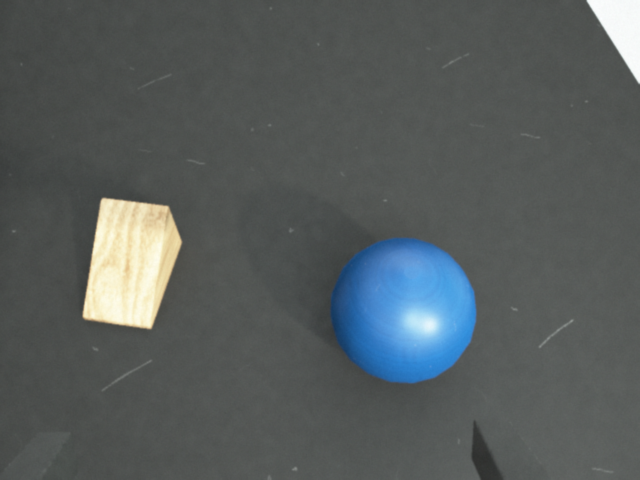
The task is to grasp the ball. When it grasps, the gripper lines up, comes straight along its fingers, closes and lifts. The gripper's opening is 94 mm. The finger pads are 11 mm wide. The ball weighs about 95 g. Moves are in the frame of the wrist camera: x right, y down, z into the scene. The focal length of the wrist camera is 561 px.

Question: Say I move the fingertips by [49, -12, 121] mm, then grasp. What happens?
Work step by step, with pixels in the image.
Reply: Open fingertips: [301, 323] and [508, 318]
Their height above the table: 40 mm
Way in: clear.
The fingers overlap it by 22 mm from their tips.
Width at the pads: 62 mm
Once gripped, the pads press on it about 15° from head-on.
Weight: about 95 g
Center of mass: [401, 309]
The pads can hold that.
Answer: It's held firmly, and lifts cleanly.

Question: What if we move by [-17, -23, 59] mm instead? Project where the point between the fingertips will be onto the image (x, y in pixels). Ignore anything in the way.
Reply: [238, 316]

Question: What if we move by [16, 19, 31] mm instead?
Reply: [339, 473]
